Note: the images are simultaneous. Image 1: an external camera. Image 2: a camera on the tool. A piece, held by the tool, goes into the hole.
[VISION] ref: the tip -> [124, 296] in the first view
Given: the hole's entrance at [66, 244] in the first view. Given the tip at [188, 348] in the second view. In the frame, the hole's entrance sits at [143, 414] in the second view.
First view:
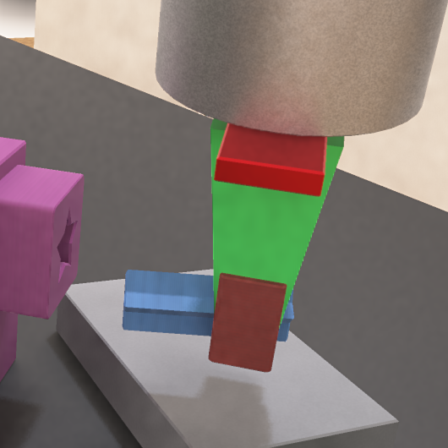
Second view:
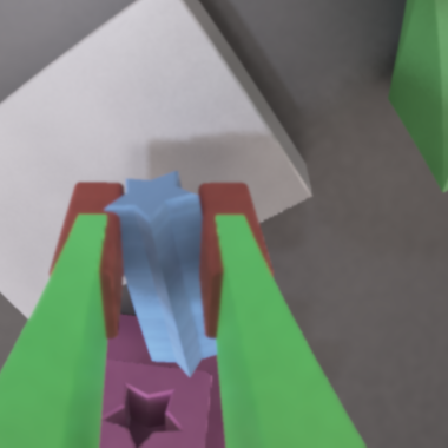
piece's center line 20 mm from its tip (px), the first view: [190, 301]
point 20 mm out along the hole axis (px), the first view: [128, 255]
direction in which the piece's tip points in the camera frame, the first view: [-1.00, -0.07, 0.04]
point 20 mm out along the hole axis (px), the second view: [141, 374]
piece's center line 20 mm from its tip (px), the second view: [175, 296]
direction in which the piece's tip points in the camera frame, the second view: [0.16, 0.90, 0.41]
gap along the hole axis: 21.7 mm
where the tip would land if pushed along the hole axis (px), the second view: [186, 393]
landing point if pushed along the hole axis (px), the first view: [55, 284]
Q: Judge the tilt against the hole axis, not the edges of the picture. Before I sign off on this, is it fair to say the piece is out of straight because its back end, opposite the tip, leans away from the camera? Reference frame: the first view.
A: Yes
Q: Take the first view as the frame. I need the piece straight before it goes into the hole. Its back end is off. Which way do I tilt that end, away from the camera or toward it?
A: Toward the camera.
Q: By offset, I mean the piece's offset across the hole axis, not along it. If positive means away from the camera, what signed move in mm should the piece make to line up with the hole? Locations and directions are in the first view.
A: +6.1 mm
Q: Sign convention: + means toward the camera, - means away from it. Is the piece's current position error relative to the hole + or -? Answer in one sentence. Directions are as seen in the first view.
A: The error is +.
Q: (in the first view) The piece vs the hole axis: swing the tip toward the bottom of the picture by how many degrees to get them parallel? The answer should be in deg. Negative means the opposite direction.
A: -6
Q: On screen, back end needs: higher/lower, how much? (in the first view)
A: Lower, 6°
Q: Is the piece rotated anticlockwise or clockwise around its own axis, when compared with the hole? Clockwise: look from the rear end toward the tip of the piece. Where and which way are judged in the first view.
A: anticlockwise
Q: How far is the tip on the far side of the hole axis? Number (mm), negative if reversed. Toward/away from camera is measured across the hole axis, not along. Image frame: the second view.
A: +7.4
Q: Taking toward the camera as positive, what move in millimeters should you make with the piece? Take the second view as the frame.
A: 7.4 mm
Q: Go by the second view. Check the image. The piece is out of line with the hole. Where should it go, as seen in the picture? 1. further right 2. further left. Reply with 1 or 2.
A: 2
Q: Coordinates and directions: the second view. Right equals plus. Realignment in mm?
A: -12.2 mm
